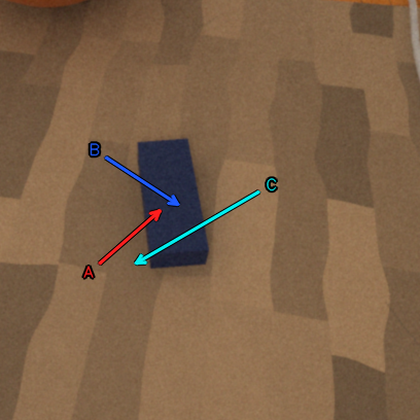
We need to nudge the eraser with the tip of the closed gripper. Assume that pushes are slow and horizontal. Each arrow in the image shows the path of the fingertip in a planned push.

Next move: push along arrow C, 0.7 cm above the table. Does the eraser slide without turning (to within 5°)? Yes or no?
No
